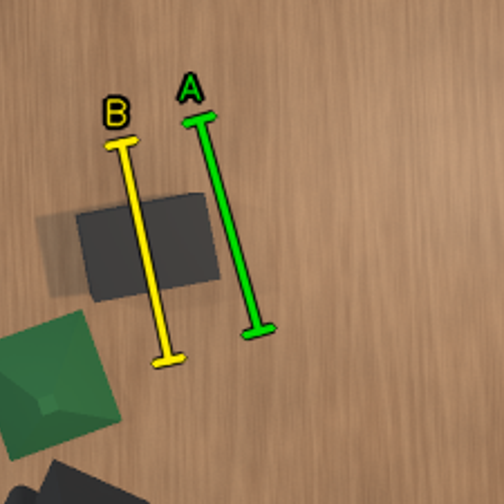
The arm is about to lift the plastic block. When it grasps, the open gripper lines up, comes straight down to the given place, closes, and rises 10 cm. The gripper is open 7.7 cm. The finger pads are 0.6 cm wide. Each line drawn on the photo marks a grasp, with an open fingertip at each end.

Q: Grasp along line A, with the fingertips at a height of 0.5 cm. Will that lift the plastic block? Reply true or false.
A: false
